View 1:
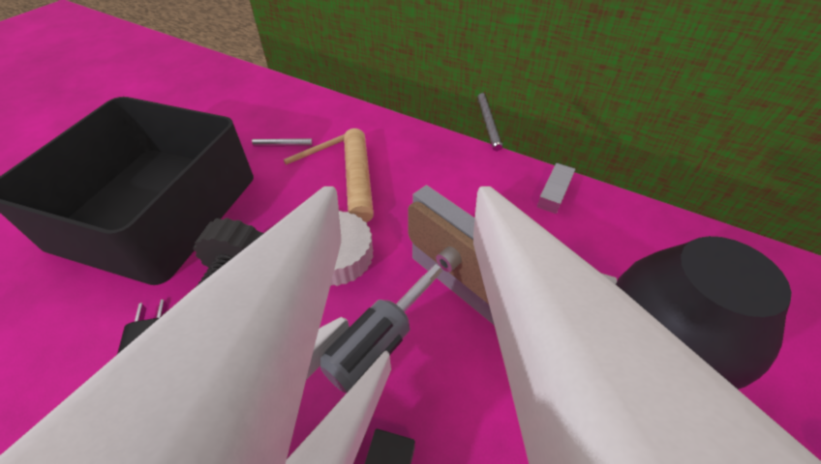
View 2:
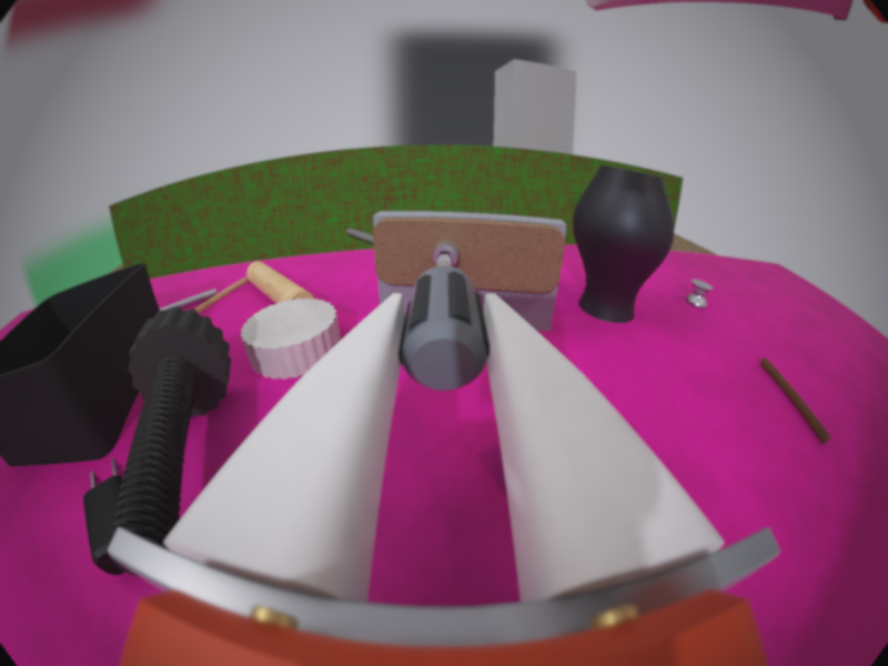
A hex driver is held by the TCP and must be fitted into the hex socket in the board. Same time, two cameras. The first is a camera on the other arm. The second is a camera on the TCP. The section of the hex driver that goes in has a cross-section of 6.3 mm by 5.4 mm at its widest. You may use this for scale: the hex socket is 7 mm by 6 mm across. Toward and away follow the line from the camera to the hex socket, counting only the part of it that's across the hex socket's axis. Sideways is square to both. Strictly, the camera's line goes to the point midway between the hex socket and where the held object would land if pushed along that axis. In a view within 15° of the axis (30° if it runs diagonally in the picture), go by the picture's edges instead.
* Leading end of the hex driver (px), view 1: (438, 268)
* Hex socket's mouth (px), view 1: (443, 263)
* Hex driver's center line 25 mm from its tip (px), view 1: (409, 298)
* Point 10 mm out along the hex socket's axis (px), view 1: (431, 273)
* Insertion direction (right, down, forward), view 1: [0.72, -0.53, 0.44]
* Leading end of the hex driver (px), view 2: (444, 259)
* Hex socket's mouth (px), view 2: (445, 256)
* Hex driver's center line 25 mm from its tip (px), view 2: (444, 280)
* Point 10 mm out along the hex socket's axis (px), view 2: (442, 263)
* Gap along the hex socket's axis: 0.45 cm
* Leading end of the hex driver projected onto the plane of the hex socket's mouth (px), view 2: (445, 256)
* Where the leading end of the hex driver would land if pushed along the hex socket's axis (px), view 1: (443, 263)

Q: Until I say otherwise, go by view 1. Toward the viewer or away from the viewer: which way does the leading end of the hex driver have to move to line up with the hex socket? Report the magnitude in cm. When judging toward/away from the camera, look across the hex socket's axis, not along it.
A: 0.00 cm

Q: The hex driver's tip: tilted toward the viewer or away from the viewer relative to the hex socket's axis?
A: Away

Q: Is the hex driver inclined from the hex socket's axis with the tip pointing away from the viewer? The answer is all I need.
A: Yes

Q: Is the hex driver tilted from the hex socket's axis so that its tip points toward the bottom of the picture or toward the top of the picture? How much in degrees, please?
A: Up, 6°

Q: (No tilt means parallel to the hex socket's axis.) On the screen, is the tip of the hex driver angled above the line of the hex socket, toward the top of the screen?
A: Yes
